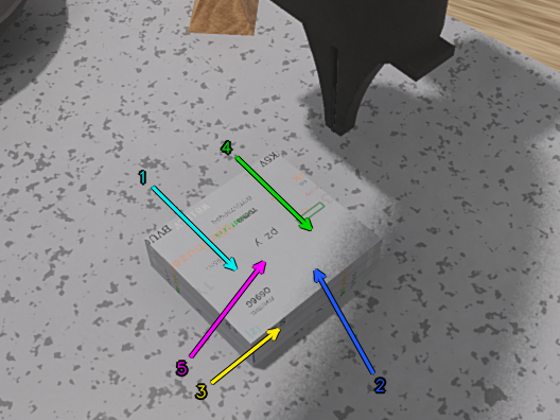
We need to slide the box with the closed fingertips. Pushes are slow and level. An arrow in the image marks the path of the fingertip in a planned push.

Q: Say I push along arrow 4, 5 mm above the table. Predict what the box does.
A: It slides, and turns clockwise by about 35° (seen from above).
